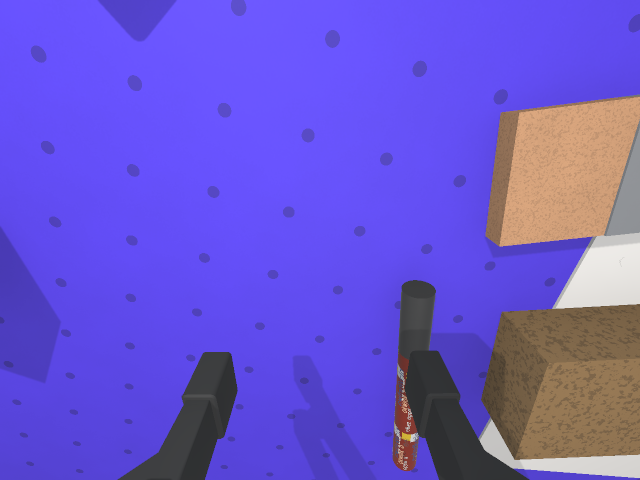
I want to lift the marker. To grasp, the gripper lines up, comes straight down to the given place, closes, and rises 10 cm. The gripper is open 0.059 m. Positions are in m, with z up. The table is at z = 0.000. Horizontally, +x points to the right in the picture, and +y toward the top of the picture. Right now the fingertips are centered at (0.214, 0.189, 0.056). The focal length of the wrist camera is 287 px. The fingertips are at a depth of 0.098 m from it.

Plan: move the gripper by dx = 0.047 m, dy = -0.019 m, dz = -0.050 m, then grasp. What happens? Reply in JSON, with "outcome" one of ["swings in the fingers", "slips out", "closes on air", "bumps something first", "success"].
{"outcome": "success"}

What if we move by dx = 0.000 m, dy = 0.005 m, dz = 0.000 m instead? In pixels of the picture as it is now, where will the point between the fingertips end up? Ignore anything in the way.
(321, 361)

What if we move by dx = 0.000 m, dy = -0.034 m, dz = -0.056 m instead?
(320, 333)

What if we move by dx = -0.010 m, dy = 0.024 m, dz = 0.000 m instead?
(289, 314)

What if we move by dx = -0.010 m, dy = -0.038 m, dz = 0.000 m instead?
(295, 440)
